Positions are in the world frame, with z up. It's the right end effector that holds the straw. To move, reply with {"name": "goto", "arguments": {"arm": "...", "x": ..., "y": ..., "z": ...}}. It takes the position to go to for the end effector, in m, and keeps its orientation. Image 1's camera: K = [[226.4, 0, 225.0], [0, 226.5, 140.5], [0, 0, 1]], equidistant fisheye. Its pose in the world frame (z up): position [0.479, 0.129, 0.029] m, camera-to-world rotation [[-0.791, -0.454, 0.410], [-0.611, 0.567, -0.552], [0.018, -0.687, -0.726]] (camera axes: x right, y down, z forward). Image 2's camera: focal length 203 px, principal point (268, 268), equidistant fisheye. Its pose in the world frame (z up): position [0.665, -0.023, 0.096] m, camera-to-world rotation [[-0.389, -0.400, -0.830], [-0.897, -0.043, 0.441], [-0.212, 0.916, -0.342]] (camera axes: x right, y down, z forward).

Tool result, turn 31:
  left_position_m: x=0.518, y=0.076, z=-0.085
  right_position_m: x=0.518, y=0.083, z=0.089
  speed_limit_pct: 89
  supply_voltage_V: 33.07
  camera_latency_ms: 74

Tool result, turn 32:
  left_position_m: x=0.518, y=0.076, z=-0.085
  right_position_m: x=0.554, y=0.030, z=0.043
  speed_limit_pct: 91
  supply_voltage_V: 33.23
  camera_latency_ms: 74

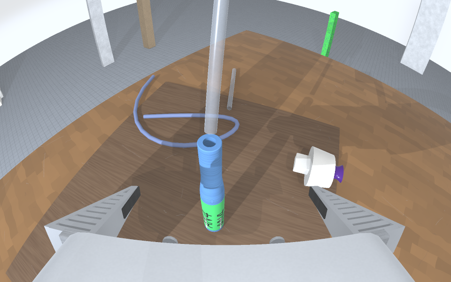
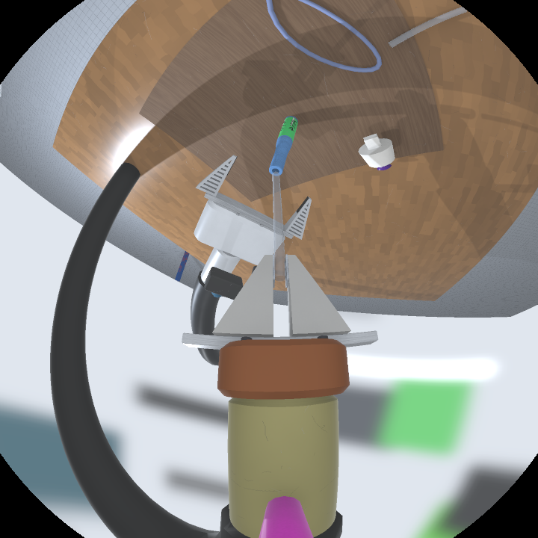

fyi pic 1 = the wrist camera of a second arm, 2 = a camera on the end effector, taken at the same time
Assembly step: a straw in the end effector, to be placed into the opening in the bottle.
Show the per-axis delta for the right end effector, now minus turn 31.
x=0.036, y=-0.053, z=-0.046

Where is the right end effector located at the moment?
x=0.554, y=0.030, z=0.043
